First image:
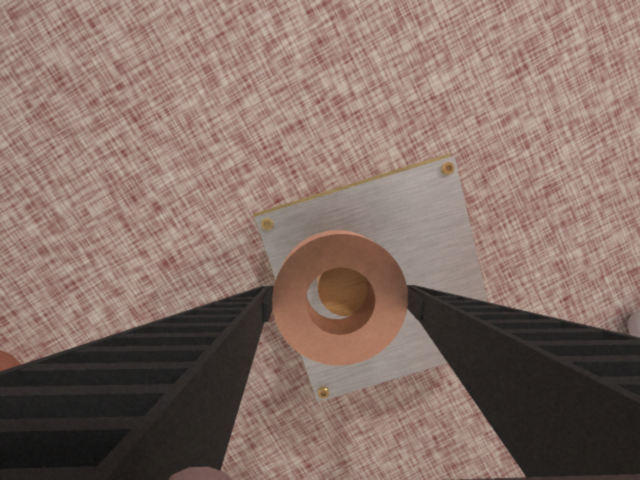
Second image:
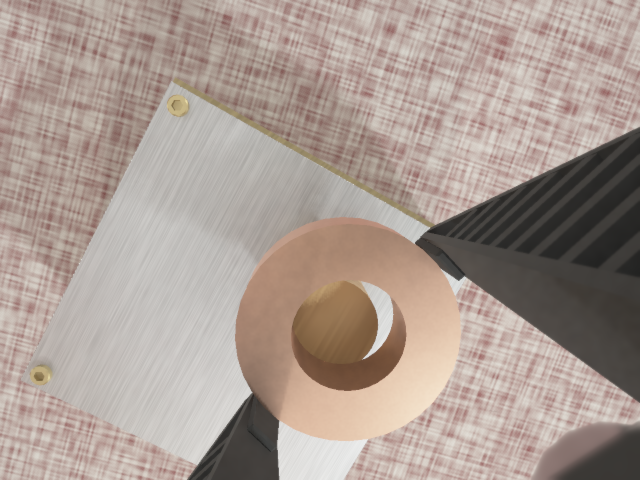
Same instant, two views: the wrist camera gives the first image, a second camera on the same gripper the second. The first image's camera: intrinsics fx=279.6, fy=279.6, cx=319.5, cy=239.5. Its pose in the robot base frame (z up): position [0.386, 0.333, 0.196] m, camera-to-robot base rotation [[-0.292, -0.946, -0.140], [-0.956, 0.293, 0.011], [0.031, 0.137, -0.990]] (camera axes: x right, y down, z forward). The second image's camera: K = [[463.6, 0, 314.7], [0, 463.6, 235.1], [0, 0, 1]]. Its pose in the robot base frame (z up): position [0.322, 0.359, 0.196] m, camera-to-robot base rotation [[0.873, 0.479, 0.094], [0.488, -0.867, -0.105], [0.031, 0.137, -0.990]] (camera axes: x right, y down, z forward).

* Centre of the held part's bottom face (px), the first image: [337, 289]
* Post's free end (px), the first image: [347, 288]
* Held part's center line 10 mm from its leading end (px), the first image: [339, 297]
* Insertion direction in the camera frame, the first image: [-0.03, -0.14, 0.99]
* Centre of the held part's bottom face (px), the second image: [342, 315]
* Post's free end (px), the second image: [329, 326]
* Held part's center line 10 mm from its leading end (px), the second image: [346, 329]
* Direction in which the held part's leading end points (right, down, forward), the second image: [-0.04, -0.15, 0.99]
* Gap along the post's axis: 1.3 mm
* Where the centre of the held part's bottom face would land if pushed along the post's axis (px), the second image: [342, 314]
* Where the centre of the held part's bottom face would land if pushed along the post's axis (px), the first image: [336, 288]
